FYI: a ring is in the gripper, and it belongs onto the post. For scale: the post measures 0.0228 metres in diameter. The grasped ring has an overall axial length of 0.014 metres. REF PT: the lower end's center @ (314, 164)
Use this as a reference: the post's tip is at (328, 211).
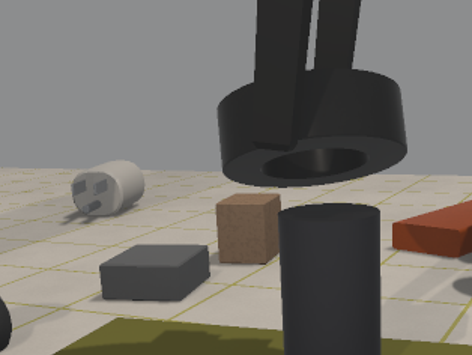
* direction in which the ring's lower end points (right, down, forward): [0.10, 0.99, -0.11]
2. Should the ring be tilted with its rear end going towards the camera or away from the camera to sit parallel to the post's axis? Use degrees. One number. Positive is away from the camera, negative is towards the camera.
-22
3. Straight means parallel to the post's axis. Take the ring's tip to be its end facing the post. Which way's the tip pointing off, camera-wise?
Toward the camera.
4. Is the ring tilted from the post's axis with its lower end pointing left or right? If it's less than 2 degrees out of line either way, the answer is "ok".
right
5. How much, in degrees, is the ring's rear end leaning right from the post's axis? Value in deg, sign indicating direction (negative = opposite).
-4
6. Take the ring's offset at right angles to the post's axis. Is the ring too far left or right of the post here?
left
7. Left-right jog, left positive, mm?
-2.8 mm
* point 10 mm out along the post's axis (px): (327, 166)
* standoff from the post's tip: 10.4 mm
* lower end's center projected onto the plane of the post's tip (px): (316, 211)
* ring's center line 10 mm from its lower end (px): (310, 120)
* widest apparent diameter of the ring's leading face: 186 px
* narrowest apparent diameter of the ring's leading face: 48 px
